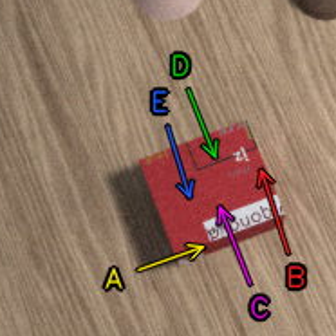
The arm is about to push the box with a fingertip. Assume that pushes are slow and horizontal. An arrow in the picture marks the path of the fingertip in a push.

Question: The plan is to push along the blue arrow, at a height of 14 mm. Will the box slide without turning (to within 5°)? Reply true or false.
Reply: false
